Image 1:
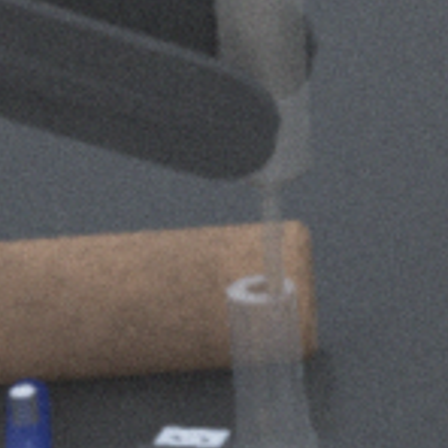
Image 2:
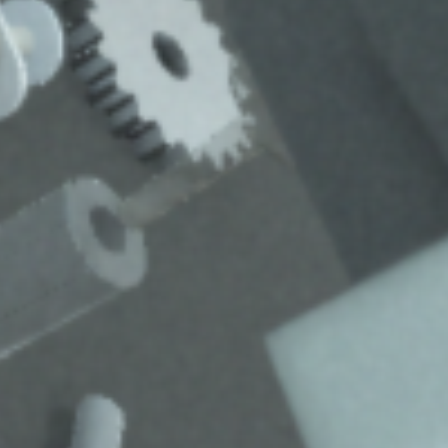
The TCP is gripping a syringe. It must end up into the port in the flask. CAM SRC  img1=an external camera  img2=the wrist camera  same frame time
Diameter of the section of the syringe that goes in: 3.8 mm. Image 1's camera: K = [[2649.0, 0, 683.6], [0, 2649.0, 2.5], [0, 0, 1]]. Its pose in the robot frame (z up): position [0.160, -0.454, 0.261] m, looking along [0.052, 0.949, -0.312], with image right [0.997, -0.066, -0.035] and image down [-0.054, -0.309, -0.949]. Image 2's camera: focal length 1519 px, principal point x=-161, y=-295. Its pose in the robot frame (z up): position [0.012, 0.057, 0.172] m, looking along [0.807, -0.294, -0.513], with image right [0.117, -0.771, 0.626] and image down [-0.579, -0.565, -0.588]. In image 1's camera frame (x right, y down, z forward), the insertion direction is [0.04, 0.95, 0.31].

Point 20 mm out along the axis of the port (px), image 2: x=259, y=142
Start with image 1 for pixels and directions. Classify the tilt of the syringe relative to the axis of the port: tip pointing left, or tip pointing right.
Left
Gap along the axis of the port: 0 mm
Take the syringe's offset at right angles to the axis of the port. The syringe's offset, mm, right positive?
2 mm
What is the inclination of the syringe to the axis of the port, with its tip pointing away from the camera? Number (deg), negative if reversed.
-3
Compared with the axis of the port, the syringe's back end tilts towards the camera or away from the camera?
Away
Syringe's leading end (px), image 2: x=127, y=217
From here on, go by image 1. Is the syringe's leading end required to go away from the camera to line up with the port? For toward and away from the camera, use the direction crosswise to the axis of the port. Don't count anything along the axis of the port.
Yes
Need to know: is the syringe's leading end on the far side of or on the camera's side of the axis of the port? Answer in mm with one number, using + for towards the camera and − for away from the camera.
3
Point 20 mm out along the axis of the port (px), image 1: x=250, y=178
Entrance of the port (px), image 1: x=260, y=288
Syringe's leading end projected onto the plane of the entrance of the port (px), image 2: x=126, y=218
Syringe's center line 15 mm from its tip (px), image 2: x=231, y=146
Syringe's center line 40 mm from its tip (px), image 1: x=262, y=63
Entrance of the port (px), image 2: x=108, y=229
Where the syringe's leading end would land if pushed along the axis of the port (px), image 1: x=275, y=293
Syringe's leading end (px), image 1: x=275, y=292
